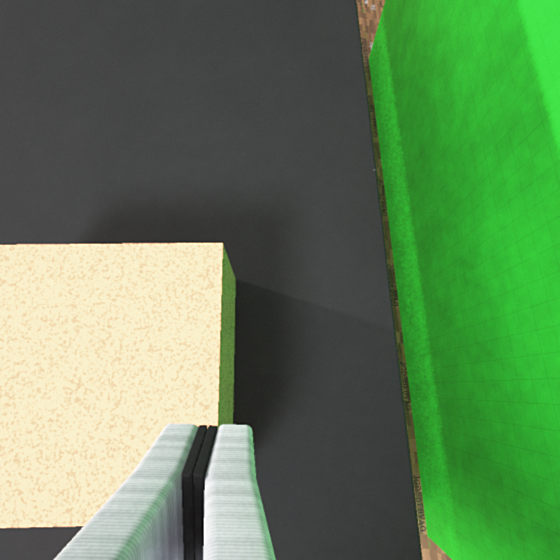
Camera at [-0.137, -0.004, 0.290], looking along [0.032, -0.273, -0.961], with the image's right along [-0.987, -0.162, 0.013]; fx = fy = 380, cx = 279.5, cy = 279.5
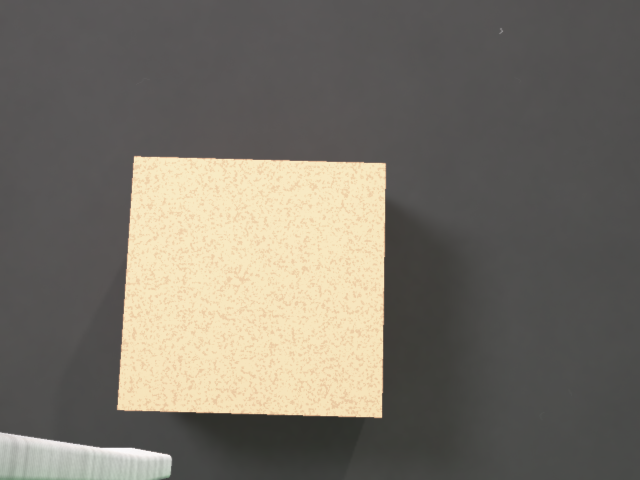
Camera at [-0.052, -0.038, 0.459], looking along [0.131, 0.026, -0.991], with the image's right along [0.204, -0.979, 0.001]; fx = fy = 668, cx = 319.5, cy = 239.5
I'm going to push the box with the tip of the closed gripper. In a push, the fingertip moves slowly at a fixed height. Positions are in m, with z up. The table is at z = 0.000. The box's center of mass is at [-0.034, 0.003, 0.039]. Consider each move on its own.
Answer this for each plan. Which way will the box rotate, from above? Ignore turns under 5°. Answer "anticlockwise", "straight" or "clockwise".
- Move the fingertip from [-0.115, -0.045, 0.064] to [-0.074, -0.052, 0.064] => anticlockwise
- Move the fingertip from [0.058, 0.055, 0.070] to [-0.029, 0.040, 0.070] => anticlockwise
